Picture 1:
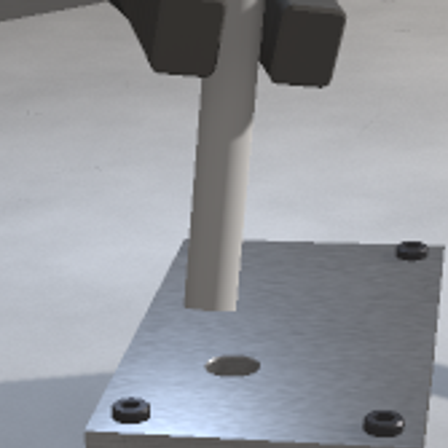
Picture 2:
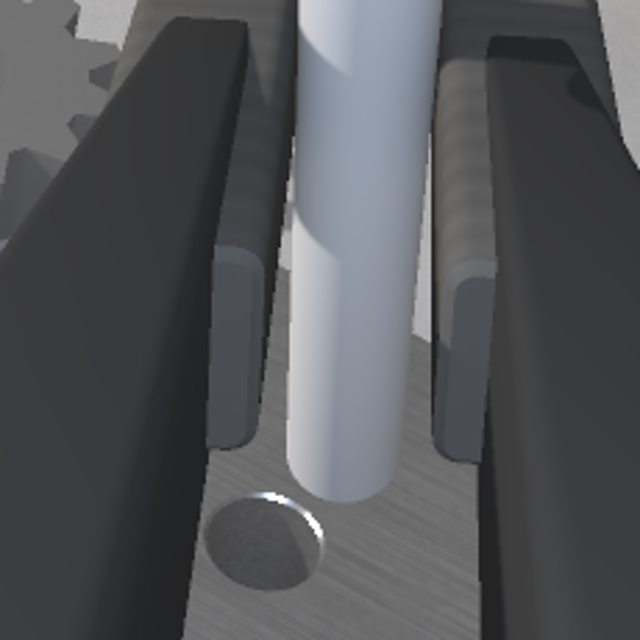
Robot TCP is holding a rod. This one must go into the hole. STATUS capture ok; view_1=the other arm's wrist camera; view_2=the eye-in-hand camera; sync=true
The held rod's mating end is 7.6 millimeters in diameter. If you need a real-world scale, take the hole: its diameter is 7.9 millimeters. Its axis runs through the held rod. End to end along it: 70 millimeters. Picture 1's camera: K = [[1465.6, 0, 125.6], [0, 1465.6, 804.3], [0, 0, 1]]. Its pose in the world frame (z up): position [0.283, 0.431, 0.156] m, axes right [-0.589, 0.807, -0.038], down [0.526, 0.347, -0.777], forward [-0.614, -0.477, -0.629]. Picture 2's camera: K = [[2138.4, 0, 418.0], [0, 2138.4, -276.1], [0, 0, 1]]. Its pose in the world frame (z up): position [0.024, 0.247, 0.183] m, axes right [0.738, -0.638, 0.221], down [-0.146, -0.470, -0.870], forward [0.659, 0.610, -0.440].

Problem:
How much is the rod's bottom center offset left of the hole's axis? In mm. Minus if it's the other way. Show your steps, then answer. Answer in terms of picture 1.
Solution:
Bottom at (209, 308), hole at (232, 366)
Gap along the axis ≈ 9.2 mm
Pushed straight in, it lands at (209, 369)
Its miss has a component of 22.8 px left
Scale that way ≈ 6.69 px/mm
Offset = 22.8 / 6.69 = 3.4 mm
=> 3.4

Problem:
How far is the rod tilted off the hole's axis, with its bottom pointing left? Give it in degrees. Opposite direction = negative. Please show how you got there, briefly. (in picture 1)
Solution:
Bottom at (209, 308)
30 mm back along its center line: (229, 79)
If it were straight, that would be at (209, 84)
The difference has a component of 20.2 px right
At about 7.43 px/mm, that's 20.2 / 7.43 = 2.7 mm
Its top leans asin(2.7 / 30) = 5° that way, so its bottom points left
=> 5

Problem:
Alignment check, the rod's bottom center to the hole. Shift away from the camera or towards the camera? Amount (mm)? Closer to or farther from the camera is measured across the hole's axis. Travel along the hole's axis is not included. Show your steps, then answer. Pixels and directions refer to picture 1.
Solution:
Picture 1: bottom at (209, 308), hole at (232, 366)
Picture 2: bottom at (343, 449), hole at (264, 540)
Let g be the gap along the axis, d the offset away from picture 1's camera, and s the offset to the right in picture 1
s ≈ -3.4 mm
In picture 1 it looks 8.0 mm out along the axis: 0.92 g + 0.38 d = 8.0
In picture 2 it looks 6.7 mm out along the axis: 0.68 g - 0.73 d + 0.1 s = 6.7
Solving: g = 9.2 mm, d = -1.1 mm
=> Away, 1.1 mm

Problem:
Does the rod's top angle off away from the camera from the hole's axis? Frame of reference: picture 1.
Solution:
Yes
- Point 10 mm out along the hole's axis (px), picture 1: (233, 299)
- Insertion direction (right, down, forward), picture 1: [0.04, 0.78, 0.63]
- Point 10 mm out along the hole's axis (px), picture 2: (293, 433)
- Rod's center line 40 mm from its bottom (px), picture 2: (368, 48)
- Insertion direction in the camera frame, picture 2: [-0.22, 0.87, 0.44]
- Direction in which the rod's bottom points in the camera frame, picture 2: [-0.06, 0.76, 0.64]
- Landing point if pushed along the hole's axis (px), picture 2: (316, 546)

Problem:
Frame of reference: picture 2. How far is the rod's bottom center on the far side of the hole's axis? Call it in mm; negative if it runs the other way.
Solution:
0.8

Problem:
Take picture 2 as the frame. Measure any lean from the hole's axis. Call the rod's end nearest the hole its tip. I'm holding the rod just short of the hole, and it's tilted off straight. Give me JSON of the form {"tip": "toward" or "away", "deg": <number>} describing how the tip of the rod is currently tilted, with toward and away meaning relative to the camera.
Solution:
{"tip": "away", "deg": 15}

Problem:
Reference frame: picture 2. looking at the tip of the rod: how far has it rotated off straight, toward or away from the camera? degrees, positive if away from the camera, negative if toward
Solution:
+15°
